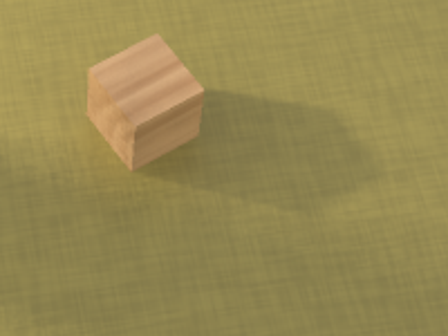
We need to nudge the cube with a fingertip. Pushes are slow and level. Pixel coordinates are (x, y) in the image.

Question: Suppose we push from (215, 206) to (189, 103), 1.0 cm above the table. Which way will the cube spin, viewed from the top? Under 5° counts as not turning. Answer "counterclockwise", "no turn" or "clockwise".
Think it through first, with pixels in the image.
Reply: In the image, it goes mostly up.
The center of mass is at (144, 102). Projected to the push's height, it's at (143, 111).
The push's line passes right of the center of mass.
Pushing up, right of the center of mass, turns it counterclockwise.
Answer: counterclockwise
